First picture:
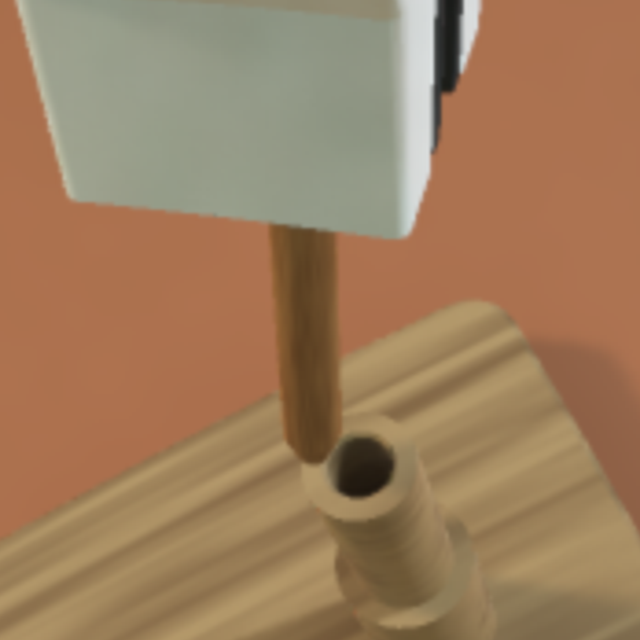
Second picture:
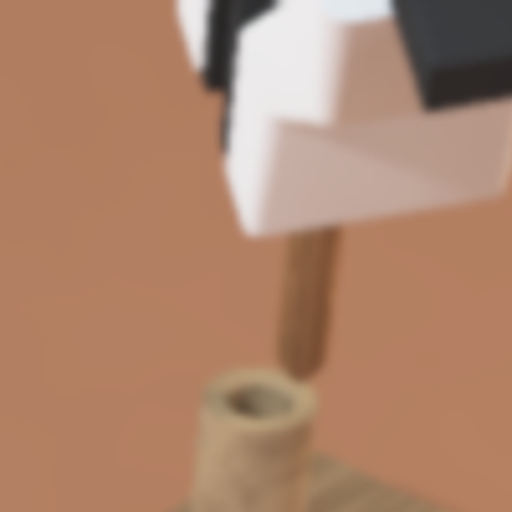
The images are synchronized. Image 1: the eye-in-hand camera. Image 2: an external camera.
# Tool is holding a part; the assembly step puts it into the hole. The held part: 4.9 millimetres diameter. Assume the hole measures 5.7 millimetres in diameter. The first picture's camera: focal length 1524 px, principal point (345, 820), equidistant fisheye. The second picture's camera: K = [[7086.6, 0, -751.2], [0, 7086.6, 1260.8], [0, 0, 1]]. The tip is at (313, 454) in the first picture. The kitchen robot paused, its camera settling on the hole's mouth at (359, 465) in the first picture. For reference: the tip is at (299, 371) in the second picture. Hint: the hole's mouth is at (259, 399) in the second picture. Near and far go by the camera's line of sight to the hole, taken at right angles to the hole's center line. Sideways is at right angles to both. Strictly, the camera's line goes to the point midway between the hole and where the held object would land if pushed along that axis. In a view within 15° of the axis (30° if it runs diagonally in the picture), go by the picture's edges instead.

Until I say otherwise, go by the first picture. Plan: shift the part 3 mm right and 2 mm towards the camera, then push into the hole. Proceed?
Not yet. Tilt the part's upper end 16 degrees left and 12 degrees towards the camera, pivoting on its tip. Then make that move, and slide it straight in.
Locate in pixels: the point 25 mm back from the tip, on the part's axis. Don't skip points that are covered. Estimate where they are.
(302, 229)
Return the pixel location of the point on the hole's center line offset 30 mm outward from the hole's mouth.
(277, 296)
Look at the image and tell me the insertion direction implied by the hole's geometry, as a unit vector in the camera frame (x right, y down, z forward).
[0.19, 0.17, 0.97]
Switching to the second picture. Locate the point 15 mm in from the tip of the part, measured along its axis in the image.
(312, 263)
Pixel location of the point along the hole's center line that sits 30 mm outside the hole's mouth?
(291, 100)
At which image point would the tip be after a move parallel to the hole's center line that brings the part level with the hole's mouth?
(297, 393)
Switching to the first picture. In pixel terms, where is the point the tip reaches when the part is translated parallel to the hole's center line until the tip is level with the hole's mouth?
(319, 464)
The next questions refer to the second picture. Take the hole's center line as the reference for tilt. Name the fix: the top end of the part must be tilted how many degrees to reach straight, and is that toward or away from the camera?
20 degrees away from the camera
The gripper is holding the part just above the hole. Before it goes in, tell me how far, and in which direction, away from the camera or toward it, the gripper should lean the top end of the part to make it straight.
20 degrees, away from the camera
